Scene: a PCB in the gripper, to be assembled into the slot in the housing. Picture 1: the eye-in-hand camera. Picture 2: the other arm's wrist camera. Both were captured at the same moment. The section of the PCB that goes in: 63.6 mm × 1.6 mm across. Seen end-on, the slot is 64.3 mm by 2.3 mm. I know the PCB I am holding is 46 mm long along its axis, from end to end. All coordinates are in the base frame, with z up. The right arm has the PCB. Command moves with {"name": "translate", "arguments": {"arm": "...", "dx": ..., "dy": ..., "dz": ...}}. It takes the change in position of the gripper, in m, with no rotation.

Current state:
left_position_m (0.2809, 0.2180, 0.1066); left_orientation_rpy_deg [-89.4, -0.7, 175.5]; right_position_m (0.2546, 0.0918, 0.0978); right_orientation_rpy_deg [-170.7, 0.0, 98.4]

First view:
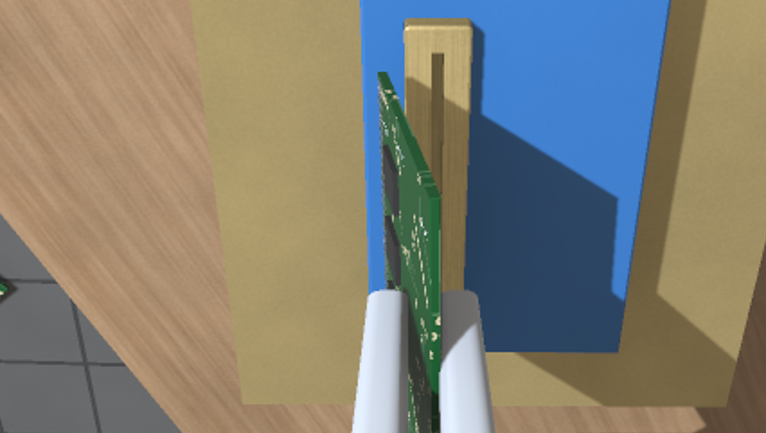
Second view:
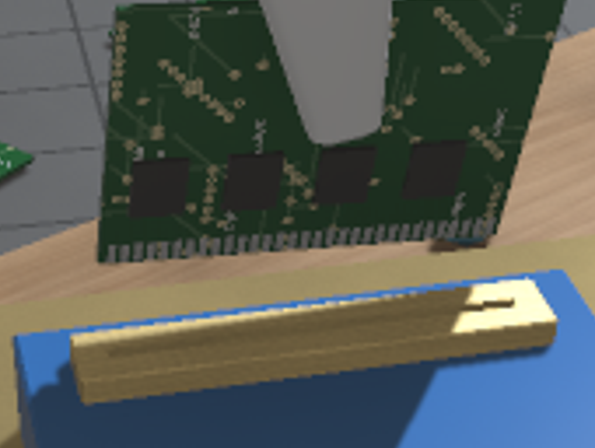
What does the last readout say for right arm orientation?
[-170.7, 0.0, 98.4]
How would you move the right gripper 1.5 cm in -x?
{"name": "translate", "arguments": {"arm": "right", "dx": -0.0150, "dy": 0.0000, "dz": 0.0000}}
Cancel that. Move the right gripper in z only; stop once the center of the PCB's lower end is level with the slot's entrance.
{"name": "translate", "arguments": {"arm": "right", "dx": 0.0000, "dy": 0.0000, "dz": -0.0085}}
